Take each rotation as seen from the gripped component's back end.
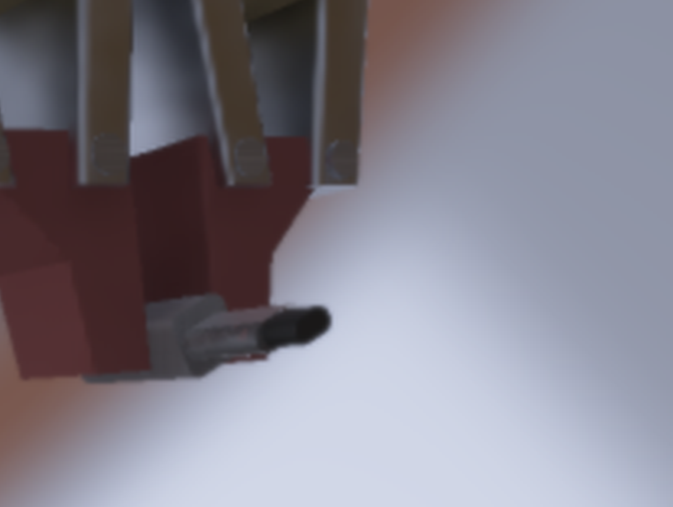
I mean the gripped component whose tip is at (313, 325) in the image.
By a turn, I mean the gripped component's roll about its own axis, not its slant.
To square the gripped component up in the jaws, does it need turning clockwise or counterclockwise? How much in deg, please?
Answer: counterclockwise, 23°
